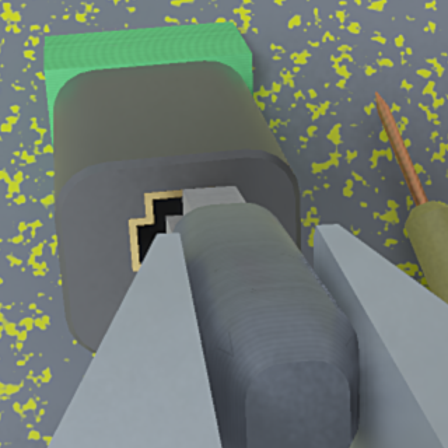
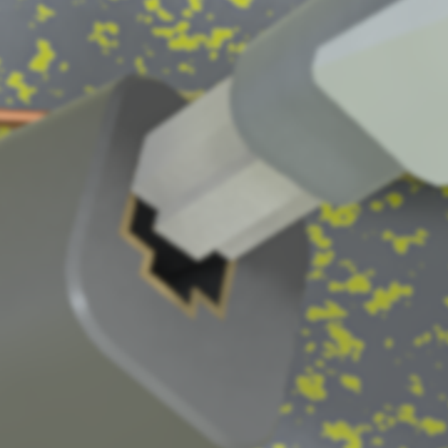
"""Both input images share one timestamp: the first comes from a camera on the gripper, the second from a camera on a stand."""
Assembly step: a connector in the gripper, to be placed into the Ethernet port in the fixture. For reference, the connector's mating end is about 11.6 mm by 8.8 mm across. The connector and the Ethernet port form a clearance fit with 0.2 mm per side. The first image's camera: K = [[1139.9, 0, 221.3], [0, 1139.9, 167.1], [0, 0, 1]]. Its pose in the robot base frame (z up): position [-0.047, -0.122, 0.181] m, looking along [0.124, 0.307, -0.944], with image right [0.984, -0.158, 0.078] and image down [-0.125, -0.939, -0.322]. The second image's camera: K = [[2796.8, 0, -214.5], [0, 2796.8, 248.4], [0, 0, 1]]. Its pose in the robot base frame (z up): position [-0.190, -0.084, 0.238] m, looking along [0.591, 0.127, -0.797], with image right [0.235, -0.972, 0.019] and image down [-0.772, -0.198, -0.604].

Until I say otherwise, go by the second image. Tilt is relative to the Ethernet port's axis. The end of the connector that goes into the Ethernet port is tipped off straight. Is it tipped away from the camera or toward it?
away

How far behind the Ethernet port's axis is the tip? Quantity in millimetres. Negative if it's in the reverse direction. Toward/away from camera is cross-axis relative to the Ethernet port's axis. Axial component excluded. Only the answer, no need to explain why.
+2

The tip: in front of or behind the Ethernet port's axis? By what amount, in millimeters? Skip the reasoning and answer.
2 mm behind

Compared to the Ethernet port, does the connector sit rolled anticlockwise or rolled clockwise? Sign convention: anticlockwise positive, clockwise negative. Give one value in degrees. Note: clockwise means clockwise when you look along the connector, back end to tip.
-2

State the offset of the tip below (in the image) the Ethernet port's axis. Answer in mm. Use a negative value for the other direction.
-3

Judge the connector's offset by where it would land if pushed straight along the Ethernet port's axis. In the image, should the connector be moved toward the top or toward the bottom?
Bottom

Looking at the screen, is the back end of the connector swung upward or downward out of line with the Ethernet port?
upward

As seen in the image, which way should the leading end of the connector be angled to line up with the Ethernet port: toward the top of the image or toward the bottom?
top
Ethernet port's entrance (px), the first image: x=182, y=240
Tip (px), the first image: x=210, y=232
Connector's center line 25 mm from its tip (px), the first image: x=240, y=296
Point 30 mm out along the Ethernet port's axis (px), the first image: x=215, y=365
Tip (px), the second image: x=187, y=198
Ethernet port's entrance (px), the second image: x=180, y=239
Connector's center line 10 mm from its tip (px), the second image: x=259, y=150
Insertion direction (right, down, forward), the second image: [-0.64, 0.31, 0.70]
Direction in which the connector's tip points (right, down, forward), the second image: [-0.52, 0.40, 0.75]
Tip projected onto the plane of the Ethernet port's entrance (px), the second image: x=178, y=202
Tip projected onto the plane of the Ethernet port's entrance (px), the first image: x=209, y=228

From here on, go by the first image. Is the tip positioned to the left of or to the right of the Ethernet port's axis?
Right
